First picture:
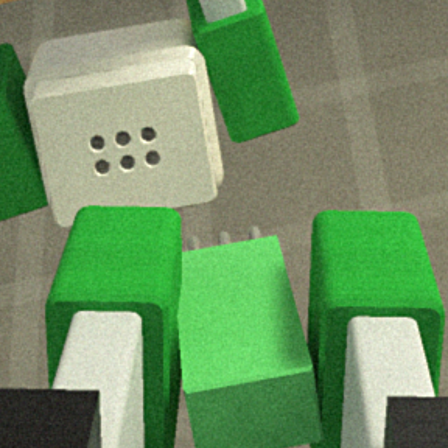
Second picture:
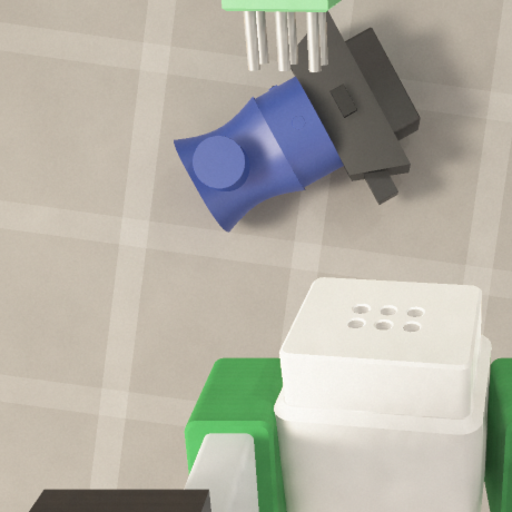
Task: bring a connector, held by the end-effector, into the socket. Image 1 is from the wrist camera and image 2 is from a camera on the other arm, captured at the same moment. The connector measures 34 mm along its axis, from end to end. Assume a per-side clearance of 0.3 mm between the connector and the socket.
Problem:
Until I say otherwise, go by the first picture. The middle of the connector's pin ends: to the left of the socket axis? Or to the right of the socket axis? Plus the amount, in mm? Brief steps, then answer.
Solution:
Leading end at (225, 250), socket at (125, 151)
Gap along the axis ≈ 29.7 mm
Pushed straight in, it lands at (209, 169)
Its miss has a component of 82.6 px right
Scale that way ≈ 7.25 px/mm
Offset = 82.6 / 7.25 = 11.4 mm
Answer: right, 11.4 mm
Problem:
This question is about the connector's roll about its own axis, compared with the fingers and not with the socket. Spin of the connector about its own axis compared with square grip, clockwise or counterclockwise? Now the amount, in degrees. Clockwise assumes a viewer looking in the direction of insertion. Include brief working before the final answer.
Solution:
Across its leading end, its midline runs from (191, 256) to (259, 244)
Square in the fingers, that would run from (191, 251) to (260, 249)
So it's rolled about 10° counterclockwise
Answer: counterclockwise, 10 degrees
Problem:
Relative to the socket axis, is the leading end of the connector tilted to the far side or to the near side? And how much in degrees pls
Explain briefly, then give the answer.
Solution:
Leading end at (225, 250)
30 mm back along its center line: (250, 391)
If it were straight, that would be at (250, 374)
The difference has a component of 17.1 px to the far side
At about 9.74 px/mm, that's 17.1 / 9.74 = 1.8 mm
Its back end leans asin(1.8 / 30) = 3° that way, so its leading end points to the near side
Answer: near side, 3 degrees
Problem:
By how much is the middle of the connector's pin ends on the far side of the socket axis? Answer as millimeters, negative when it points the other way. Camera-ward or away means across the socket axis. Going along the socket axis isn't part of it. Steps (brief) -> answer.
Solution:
The first picture: leading end at (225, 250), socket at (125, 151)
The second picture: leading end at (288, 66), socket at (385, 317)
Let g be the gap along the axis, d the offset away from the first picture's camera, and s the offset to the right in the first picture
s ≈ 11.4 mm
In the first picture it looks 11.2 mm out along the axis: 0.3 g + 0.95 d - 0.11 s = 11.2
In the second picture it looks 28.8 mm out along the axis: 0.85 g + 0.5 d + 0.14 s = 28.8
Solving: g = 29.8 mm, d = 3.7 mm
Answer: 3.7
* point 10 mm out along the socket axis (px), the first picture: (124, 174)
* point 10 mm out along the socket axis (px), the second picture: (383, 246)
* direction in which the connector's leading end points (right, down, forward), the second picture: [0.01, 0.87, 0.49]
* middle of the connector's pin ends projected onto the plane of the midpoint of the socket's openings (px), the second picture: (309, 293)
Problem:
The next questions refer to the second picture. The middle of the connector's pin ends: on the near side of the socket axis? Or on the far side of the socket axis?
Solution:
far side
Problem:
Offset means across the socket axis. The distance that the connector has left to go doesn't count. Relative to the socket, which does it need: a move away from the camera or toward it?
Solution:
toward
